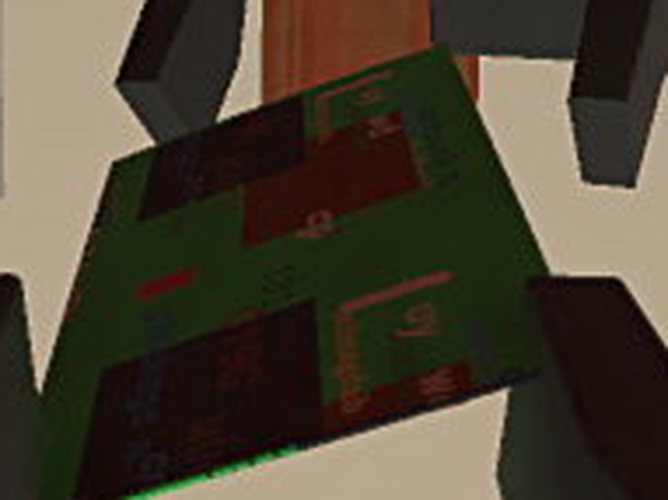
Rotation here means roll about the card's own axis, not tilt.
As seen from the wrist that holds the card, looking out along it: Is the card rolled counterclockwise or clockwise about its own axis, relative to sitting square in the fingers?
counterclockwise

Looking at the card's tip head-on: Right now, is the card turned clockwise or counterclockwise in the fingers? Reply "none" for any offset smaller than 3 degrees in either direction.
clockwise
